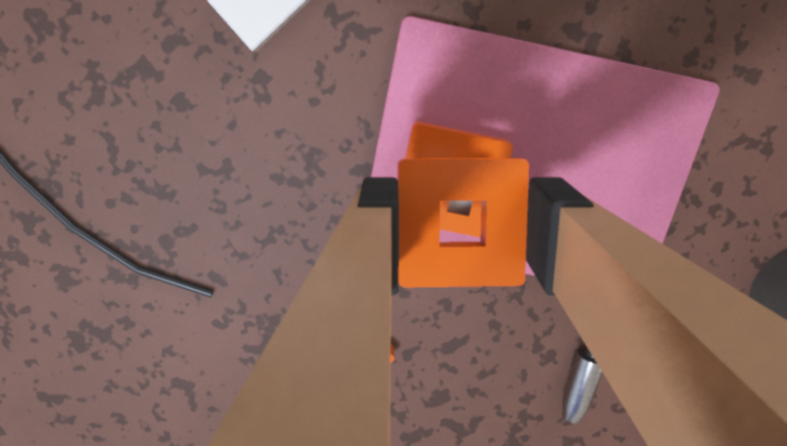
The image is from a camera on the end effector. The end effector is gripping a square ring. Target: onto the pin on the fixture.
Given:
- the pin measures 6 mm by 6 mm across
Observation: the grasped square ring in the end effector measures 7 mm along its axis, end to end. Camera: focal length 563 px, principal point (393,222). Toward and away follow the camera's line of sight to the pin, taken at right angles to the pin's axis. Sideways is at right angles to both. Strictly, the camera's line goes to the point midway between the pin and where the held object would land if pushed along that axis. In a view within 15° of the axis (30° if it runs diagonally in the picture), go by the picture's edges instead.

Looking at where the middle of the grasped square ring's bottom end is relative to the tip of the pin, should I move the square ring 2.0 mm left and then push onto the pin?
No. That move goes the wrong way. Tilt the square ring's back end 6° left and 8° farther from the camera, pivoting on its leading end. Turn it 12° clockwise, as seen from its back end. Shift the square ring 2.0 mm right. Then slide it straight on.

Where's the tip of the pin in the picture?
(460,203)

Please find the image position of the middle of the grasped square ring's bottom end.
(458,219)

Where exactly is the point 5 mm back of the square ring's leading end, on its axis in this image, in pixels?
(461,222)

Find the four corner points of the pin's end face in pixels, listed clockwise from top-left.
(452,190), (474,194), (469,216), (446,212)

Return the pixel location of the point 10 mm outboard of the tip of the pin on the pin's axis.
(465,214)

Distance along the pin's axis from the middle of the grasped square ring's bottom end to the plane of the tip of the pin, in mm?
10.1 mm

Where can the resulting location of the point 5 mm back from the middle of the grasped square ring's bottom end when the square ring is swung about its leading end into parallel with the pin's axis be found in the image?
(460,226)

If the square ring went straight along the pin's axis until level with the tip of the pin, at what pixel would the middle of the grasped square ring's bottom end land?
(454,208)
